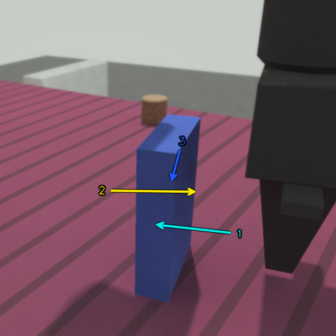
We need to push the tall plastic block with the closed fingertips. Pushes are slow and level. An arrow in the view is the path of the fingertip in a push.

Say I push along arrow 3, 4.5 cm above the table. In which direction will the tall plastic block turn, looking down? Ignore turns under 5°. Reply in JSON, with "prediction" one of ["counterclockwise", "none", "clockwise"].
{"prediction": "none"}
